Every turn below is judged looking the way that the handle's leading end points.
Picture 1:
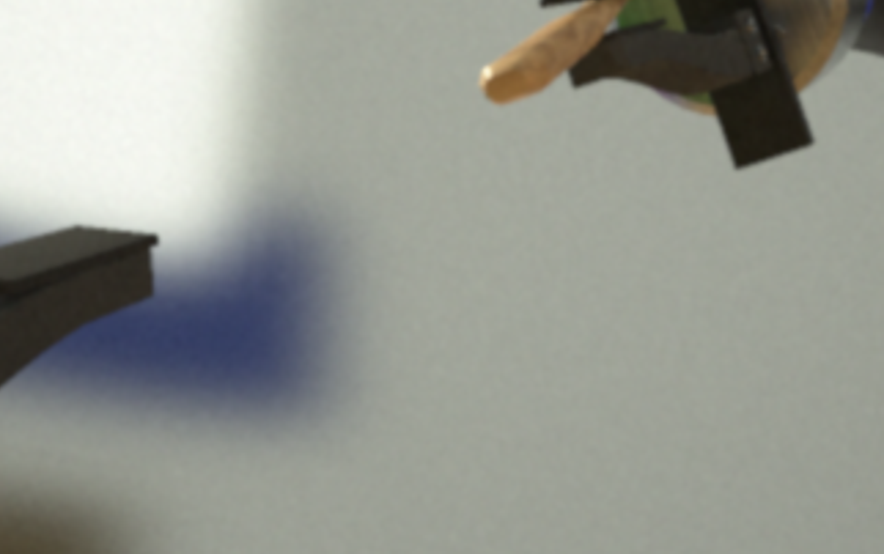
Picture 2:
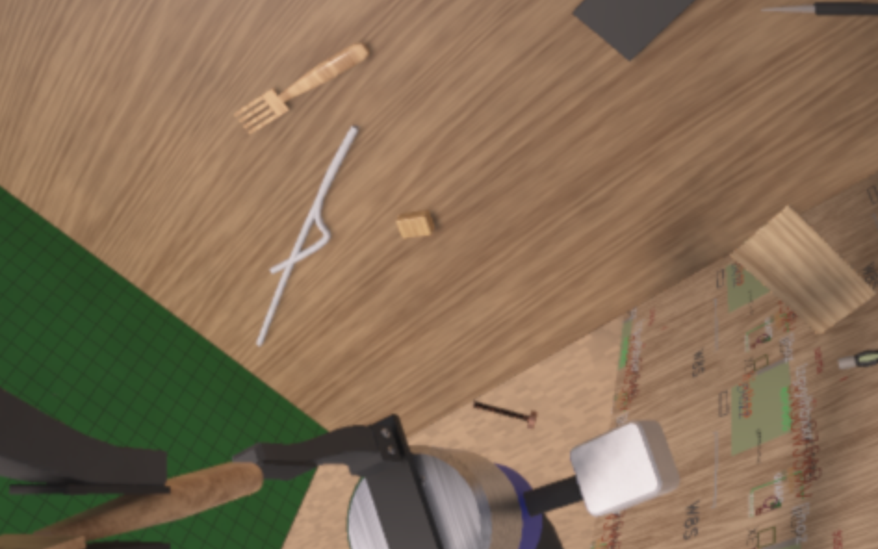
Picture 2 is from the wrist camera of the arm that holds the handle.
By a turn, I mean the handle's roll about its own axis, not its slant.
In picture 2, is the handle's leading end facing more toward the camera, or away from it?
away

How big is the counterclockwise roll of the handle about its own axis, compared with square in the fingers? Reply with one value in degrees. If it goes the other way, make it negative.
+1

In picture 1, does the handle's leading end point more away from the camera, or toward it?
toward
